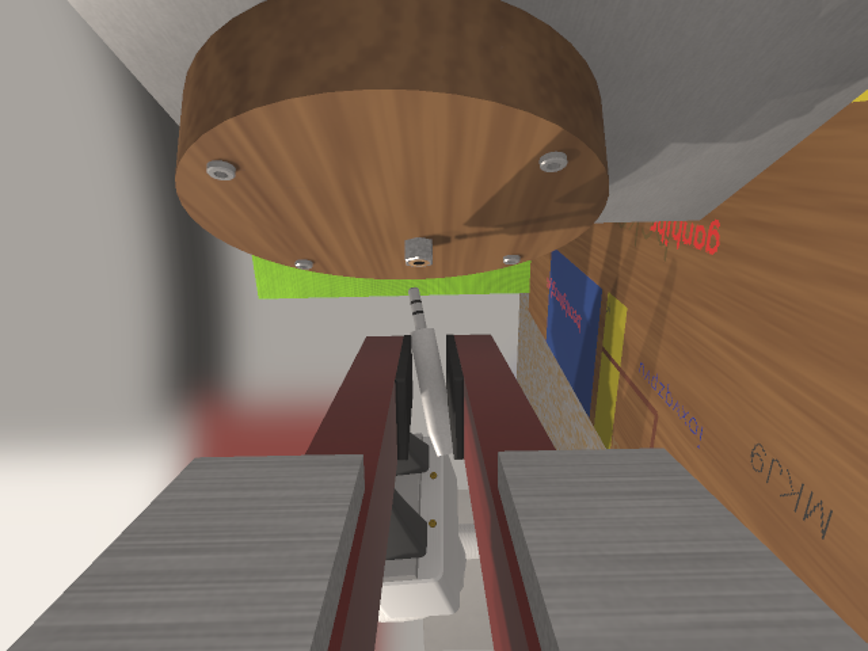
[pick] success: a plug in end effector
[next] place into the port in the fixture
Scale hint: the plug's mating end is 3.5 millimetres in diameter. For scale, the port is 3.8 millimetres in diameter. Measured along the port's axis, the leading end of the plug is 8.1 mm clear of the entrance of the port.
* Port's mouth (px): (419, 263)
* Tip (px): (413, 288)
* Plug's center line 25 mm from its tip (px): (428, 366)
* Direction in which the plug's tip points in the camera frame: [-0.20, -0.96, 0.21]
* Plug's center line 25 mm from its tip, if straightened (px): (414, 368)
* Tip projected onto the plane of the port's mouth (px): (412, 263)
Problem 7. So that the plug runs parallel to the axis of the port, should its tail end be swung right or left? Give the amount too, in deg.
Left, 10 degrees
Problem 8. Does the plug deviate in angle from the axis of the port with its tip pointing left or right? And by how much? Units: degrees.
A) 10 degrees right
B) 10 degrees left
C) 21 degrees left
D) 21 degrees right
B
